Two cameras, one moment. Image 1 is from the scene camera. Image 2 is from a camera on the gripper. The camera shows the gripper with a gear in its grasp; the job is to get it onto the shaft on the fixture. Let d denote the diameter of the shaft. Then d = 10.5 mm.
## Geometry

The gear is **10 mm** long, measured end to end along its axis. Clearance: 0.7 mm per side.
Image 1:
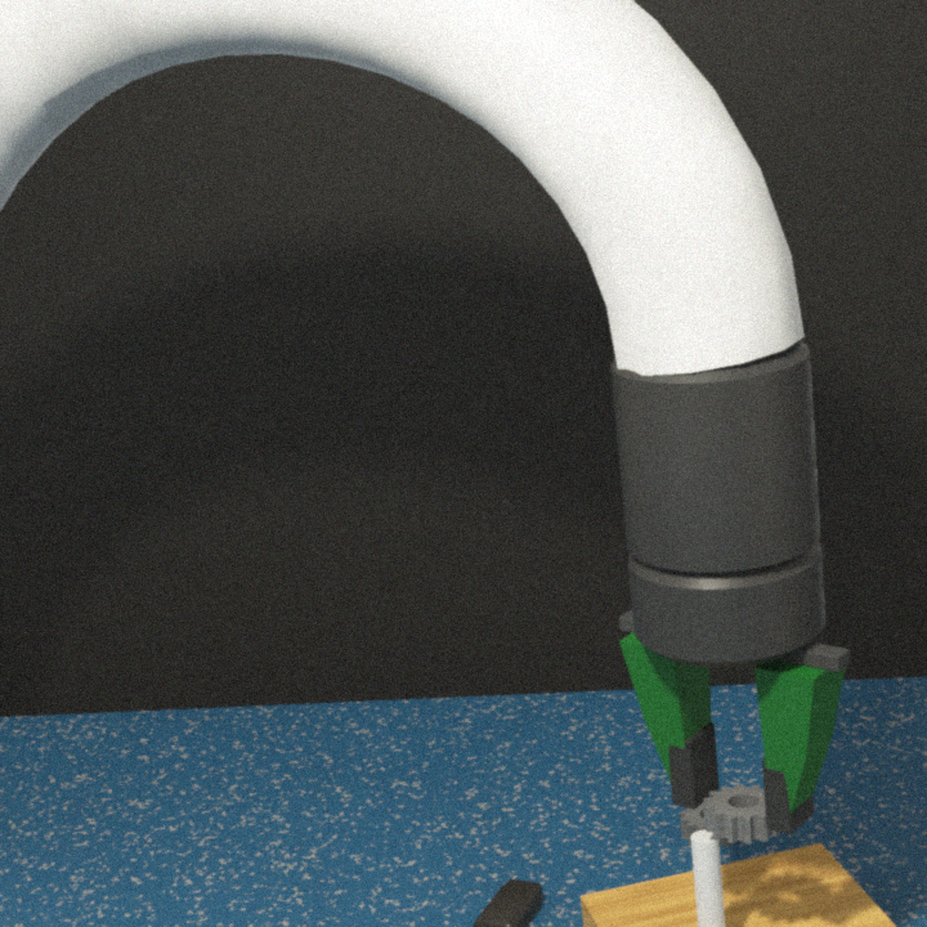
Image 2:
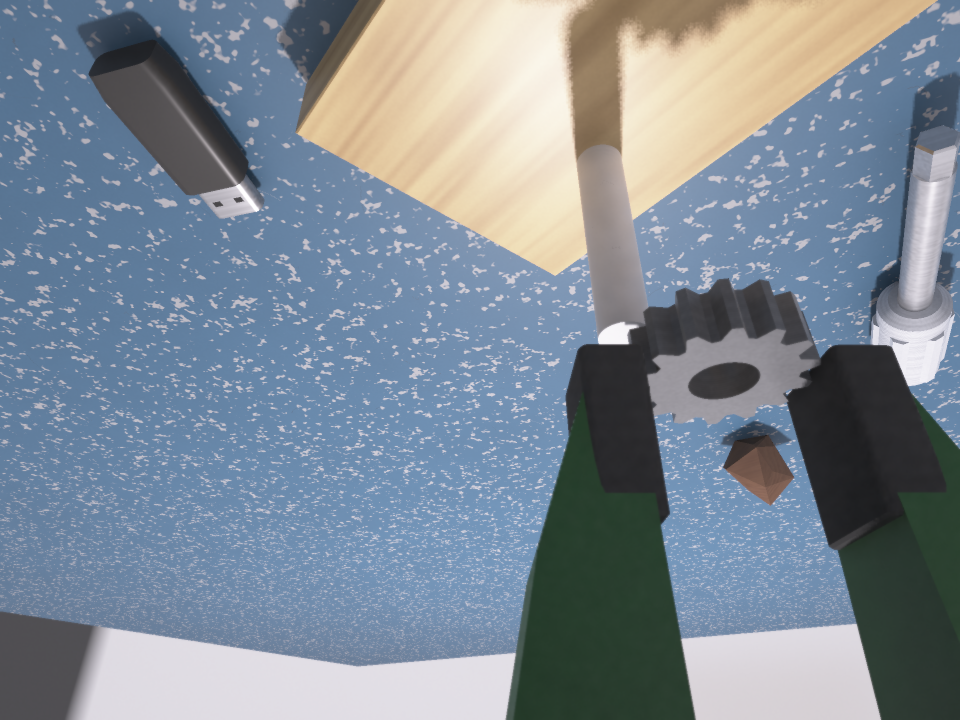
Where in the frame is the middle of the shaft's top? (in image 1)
[704, 836]

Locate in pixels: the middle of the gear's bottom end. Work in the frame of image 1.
[744, 825]

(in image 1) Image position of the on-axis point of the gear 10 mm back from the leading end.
[743, 801]

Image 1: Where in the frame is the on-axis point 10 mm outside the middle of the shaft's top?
[702, 813]

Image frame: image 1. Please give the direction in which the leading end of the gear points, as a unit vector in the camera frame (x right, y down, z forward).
[0.08, 0.97, 0.25]

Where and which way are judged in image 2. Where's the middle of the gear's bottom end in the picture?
[711, 334]

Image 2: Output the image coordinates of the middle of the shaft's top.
[625, 337]

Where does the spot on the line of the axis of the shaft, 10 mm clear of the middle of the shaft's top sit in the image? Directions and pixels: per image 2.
[632, 382]

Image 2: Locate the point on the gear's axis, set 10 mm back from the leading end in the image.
[723, 381]

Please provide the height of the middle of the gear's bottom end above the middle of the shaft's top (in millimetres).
4.5 mm

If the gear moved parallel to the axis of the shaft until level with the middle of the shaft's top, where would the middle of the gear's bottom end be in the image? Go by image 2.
[706, 314]

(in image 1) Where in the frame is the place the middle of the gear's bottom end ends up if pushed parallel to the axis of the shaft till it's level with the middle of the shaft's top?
[745, 836]

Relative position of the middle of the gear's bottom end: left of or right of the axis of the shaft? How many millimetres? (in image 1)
Right, 15.4 mm

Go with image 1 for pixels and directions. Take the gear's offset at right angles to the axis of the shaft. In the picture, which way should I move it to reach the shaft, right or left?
left

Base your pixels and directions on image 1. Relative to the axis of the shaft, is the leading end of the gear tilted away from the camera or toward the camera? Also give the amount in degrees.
Toward, 2 deg

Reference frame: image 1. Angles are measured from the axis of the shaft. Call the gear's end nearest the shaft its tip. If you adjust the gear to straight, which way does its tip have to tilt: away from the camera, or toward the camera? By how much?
Away from the camera, 2 degrees

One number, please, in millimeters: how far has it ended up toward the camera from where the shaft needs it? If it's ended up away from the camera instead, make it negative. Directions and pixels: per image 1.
+0.9 mm

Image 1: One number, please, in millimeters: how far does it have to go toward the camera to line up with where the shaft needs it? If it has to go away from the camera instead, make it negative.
-0.9 mm

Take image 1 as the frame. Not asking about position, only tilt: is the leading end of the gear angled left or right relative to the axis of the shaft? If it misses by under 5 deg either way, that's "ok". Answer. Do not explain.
ok

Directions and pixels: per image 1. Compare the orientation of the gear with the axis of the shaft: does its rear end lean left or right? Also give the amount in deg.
Right, 1 deg

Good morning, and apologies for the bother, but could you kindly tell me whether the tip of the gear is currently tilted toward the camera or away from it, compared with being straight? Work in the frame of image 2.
Away

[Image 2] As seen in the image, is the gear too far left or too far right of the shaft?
Too far right
